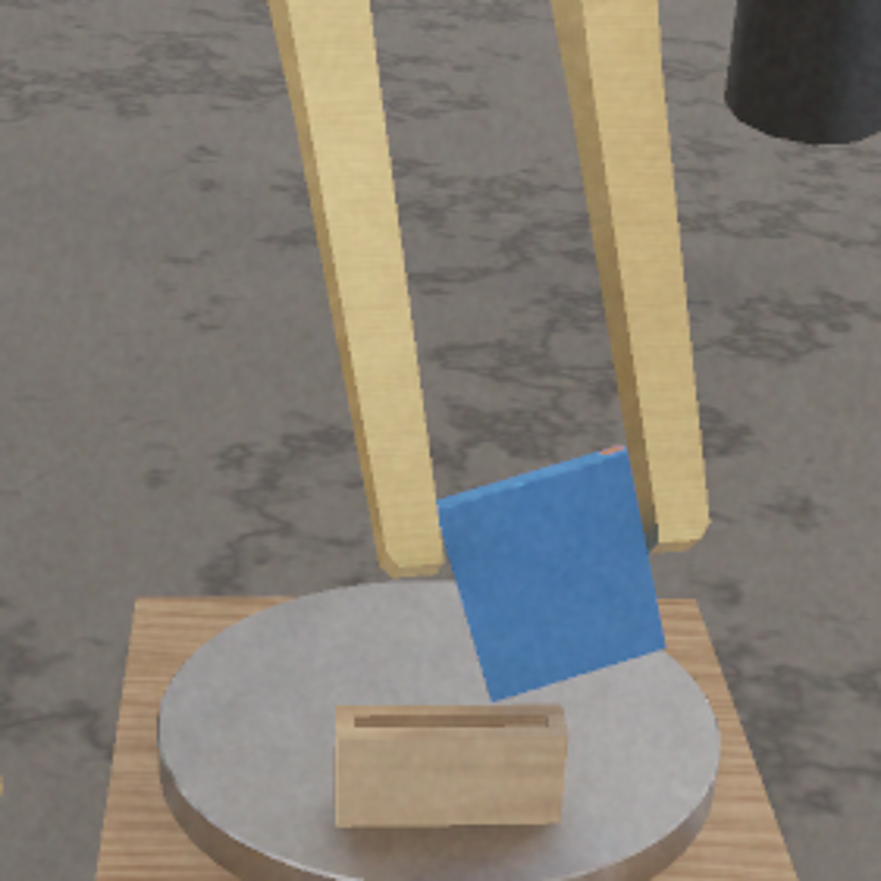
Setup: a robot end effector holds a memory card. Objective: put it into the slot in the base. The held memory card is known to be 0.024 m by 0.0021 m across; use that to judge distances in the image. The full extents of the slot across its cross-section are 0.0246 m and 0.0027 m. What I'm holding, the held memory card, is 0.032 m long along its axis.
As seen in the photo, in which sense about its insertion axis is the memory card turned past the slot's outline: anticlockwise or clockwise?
anticlockwise
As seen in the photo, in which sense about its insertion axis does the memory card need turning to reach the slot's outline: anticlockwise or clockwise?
clockwise
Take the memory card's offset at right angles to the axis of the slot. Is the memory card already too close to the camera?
No
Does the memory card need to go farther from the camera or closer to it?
Closer to the camera, by 8.3 mm.
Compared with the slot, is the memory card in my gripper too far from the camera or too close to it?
It's too far from the camera.
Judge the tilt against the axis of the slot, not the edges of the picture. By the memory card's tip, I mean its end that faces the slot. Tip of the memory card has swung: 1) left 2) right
2
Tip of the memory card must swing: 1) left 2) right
1
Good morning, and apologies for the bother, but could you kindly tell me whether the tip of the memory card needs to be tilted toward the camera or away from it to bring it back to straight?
Toward
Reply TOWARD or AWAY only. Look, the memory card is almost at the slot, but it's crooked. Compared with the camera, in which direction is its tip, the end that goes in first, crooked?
AWAY
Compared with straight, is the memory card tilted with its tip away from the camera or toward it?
It's tilted with its tip away from the camera.
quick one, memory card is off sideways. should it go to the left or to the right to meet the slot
to the left
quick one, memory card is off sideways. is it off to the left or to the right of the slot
to the right
